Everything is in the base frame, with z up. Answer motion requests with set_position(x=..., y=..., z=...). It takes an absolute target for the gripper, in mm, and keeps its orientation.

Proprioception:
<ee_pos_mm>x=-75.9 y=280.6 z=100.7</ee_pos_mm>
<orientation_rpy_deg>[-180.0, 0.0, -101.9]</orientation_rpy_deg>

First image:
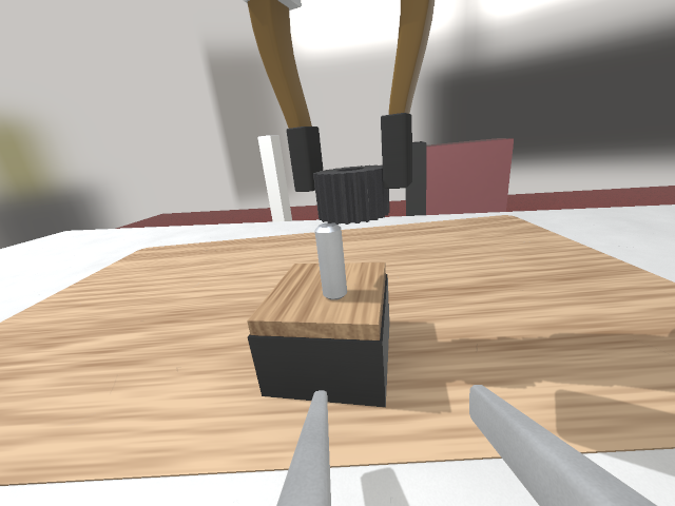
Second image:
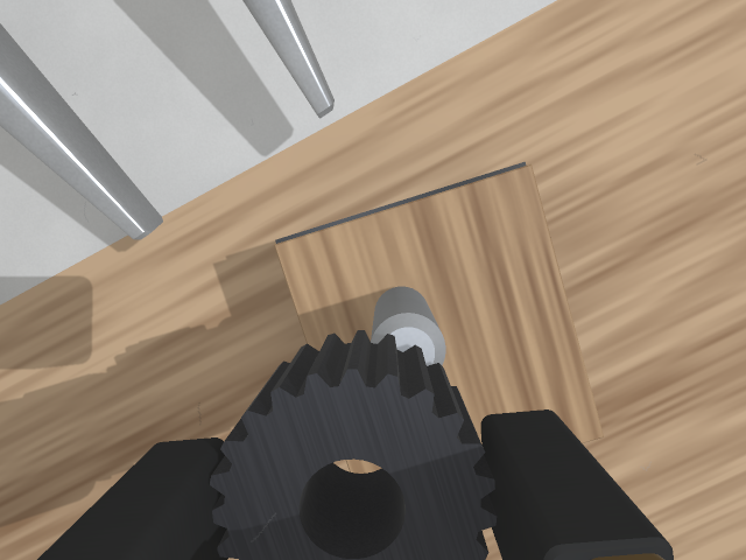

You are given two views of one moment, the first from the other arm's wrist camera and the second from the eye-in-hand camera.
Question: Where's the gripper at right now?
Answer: x=-75.9 y=280.6 z=100.7
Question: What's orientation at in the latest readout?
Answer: [-180.0, 0.0, -101.9]
